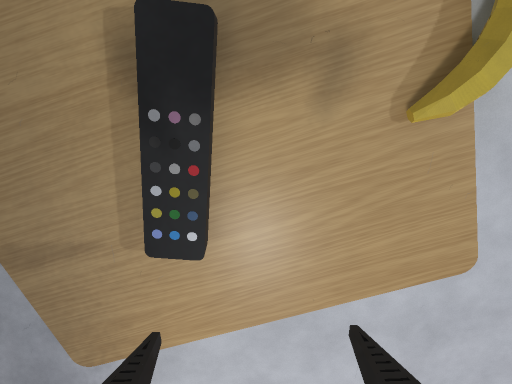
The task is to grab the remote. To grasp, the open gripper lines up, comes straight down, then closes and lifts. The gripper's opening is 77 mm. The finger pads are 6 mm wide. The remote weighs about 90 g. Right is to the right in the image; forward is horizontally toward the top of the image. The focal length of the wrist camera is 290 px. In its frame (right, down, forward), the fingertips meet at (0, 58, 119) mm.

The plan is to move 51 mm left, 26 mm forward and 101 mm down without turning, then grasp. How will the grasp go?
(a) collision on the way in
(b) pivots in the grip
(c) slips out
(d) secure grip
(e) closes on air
d
